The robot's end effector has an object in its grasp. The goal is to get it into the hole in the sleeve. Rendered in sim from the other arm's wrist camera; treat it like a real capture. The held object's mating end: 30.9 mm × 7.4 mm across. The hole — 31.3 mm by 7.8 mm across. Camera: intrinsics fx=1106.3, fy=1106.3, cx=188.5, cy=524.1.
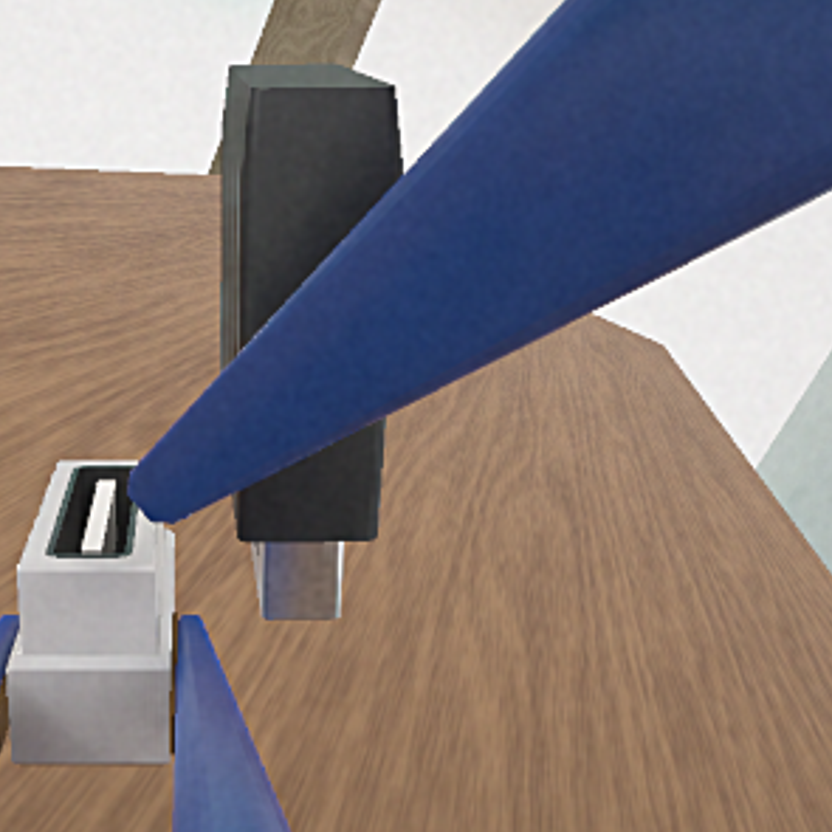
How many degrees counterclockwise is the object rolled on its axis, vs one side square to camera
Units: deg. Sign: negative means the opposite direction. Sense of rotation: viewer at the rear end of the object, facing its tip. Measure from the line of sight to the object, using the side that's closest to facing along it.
6.3
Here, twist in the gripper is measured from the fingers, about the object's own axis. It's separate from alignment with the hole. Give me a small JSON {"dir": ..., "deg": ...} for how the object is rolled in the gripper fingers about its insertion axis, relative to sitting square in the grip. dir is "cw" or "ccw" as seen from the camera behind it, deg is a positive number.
{"dir": "ccw", "deg": 22.2}
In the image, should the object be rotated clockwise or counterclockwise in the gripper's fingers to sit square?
clockwise
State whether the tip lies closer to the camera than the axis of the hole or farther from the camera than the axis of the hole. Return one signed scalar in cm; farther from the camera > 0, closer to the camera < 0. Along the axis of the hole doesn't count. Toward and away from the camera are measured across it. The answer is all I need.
-1.73
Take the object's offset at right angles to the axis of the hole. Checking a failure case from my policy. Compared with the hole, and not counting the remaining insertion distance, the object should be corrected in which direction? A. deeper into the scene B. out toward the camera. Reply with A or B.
A
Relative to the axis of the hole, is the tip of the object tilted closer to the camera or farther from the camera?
farther
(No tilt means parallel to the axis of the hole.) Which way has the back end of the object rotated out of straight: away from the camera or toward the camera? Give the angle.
Toward the camera, 5.0°
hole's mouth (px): [99, 506]
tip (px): [285, 547]
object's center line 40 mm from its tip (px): [298, 151]
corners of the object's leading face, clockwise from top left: [241, 489], [304, 488], [341, 620], [262, 622]
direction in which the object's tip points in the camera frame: [0.01, 0.90, 0.43]
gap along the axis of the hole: 0.15 cm
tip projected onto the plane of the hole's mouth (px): [285, 560]
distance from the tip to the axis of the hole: 2.72 cm
